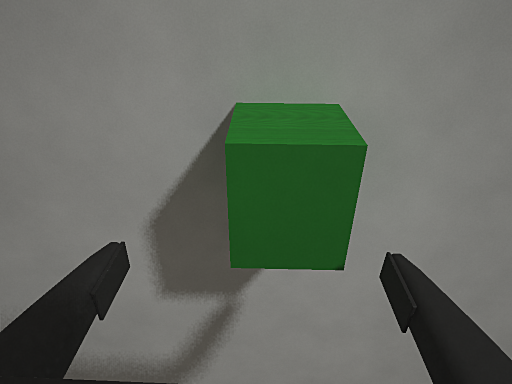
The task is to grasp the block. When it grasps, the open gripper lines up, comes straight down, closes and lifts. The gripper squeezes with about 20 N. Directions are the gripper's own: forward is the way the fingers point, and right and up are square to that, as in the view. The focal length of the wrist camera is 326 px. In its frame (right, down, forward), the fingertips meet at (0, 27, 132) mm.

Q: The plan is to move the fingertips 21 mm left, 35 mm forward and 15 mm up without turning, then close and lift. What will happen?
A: A finger hits the block on the way in.

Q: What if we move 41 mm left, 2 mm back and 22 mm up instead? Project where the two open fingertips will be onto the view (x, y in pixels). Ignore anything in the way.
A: (5, 208) and (286, 219)

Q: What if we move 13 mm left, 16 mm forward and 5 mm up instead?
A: (110, 220) and (345, 229)

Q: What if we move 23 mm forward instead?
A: (145, 220) and (367, 229)

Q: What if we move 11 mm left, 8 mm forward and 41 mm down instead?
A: (126, 305) and (336, 314)

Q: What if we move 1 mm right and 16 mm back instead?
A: (113, 283) and (397, 295)

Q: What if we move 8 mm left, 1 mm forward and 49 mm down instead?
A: (128, 328) and (341, 337)
